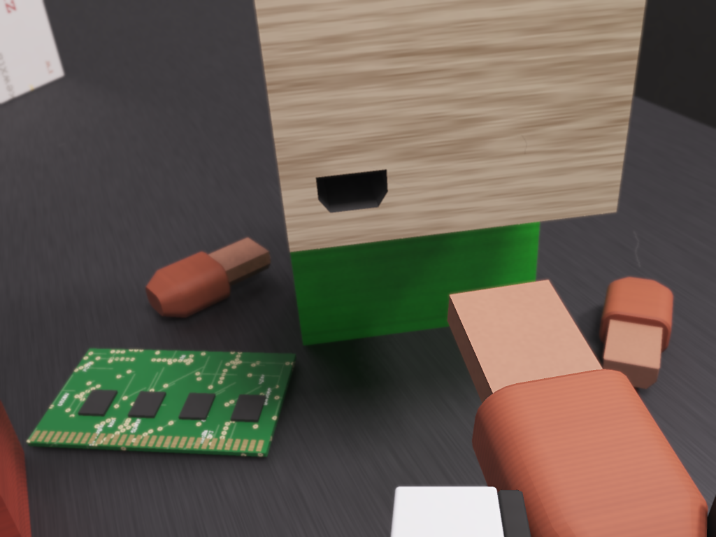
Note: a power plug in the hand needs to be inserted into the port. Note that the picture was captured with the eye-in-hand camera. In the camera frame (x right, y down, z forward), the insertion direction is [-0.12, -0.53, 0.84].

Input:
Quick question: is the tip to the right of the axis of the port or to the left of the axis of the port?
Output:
Right
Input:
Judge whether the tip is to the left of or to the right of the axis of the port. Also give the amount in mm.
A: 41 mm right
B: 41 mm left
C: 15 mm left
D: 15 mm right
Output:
D
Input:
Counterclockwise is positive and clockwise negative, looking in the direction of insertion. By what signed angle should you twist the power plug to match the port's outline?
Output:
+1.7°
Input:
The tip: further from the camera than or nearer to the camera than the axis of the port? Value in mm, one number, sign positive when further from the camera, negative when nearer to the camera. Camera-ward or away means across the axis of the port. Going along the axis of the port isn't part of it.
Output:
-1
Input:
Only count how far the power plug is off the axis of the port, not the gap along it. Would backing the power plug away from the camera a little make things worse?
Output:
No
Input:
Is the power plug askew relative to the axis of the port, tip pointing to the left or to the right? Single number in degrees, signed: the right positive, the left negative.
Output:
-1.6
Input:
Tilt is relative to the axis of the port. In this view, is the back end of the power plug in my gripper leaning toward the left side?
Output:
No
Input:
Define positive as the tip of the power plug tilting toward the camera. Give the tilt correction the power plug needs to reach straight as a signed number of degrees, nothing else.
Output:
-9.2
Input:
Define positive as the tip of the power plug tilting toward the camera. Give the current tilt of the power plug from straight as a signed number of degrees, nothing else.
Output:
9.2
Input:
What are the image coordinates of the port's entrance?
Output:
[352, 192]
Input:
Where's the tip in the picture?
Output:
[495, 307]
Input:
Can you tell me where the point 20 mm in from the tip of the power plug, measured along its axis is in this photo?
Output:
[556, 428]
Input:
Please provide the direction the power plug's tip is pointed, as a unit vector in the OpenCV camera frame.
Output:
[-0.20, -0.64, 0.75]
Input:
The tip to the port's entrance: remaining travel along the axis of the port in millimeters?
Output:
50 mm
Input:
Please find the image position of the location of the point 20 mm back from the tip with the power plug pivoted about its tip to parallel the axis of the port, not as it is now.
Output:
[546, 412]
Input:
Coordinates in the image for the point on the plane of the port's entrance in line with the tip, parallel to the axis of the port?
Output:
[422, 158]
